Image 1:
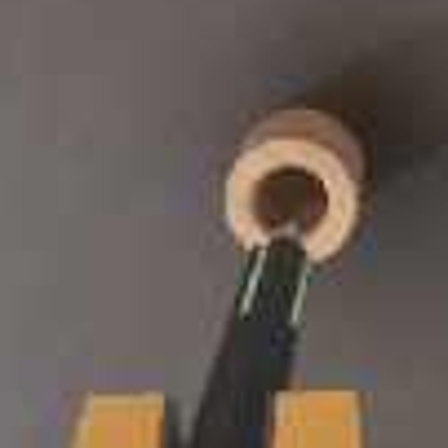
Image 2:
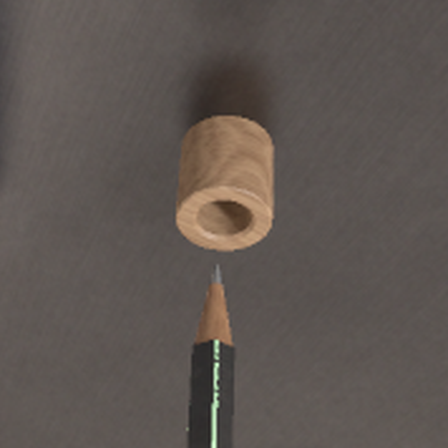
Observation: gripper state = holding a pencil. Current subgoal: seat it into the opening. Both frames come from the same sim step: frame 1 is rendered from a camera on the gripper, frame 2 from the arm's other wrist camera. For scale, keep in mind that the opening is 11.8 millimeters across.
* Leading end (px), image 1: (292, 224)
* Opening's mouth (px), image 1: (291, 202)
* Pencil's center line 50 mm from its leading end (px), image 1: (262, 335)
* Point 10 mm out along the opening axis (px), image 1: (286, 219)
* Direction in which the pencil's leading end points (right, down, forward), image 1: [0.02, -0.33, 0.94]
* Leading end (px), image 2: (216, 266)
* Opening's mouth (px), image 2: (223, 221)
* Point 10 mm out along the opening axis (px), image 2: (222, 255)
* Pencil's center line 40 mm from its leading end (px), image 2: (210, 433)
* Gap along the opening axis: 13.0 mm
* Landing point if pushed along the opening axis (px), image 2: (218, 221)
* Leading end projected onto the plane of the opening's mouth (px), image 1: (298, 202)
